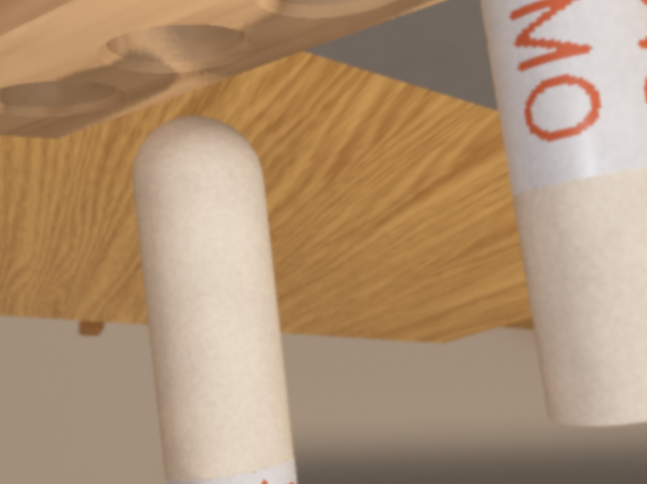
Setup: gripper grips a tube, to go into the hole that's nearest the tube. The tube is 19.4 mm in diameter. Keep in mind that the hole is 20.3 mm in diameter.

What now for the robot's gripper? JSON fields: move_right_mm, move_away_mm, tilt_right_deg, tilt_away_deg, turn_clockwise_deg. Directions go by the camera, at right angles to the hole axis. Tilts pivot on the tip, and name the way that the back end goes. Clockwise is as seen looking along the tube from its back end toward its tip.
{"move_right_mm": -0.1, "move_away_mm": 0.2, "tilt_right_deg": 4, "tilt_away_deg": 2, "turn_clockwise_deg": 0}
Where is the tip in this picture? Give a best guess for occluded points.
(192, 118)
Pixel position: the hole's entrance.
(178, 50)
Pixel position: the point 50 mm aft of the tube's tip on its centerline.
(227, 435)
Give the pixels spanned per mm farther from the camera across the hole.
2.1
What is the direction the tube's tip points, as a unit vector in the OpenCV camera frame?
[-0.10, -0.99, -0.02]
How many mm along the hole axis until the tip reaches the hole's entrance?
10.6 mm
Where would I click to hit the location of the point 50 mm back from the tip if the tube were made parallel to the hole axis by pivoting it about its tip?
(252, 429)
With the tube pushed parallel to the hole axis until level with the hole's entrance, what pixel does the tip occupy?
(179, 50)
